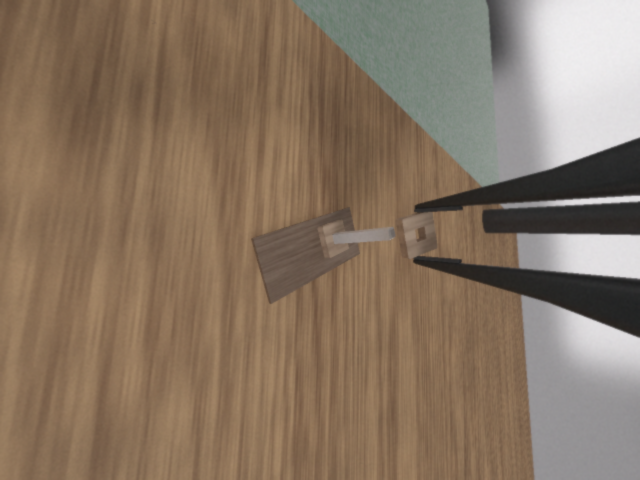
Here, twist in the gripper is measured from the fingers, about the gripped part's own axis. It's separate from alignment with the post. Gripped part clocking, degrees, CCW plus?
+16°
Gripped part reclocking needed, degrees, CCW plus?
-16°
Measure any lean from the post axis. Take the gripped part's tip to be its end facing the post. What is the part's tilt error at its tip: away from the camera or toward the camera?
The tip is off by 21° away from the camera.
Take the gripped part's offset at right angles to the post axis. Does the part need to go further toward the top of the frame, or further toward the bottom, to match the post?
Further toward the top
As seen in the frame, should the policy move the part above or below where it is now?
Above
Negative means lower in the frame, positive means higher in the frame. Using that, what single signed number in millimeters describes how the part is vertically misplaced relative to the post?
-1.3 mm
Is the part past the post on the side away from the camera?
Yes
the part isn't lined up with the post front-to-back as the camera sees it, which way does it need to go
forward, toward the camera
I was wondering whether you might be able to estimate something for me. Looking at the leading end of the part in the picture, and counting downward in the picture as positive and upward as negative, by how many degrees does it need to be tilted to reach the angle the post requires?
+6°
